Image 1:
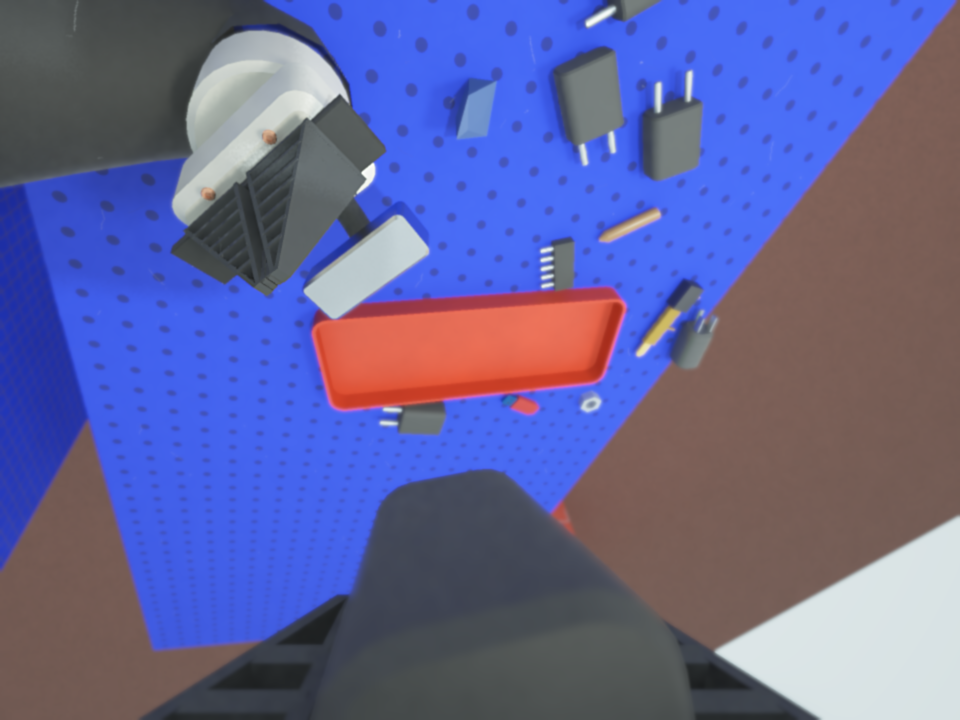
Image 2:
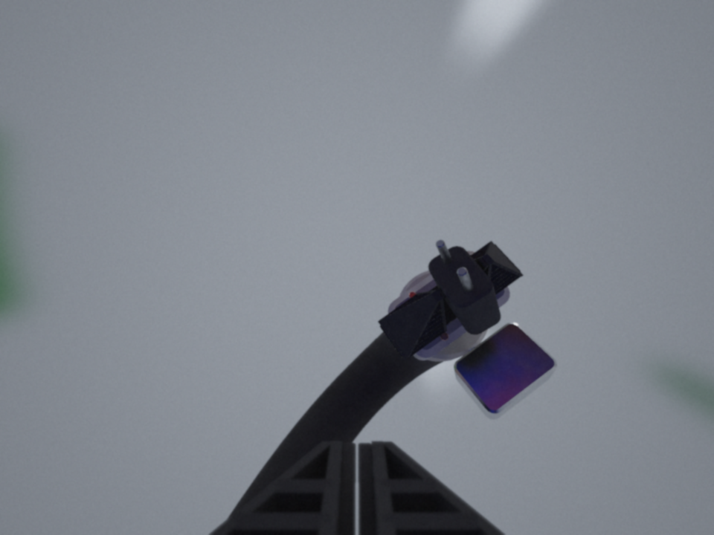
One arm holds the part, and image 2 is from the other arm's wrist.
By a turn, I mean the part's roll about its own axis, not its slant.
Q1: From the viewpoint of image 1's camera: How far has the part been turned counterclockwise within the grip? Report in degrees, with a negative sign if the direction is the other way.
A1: 9

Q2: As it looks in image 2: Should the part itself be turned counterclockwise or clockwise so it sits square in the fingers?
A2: counterclockwise
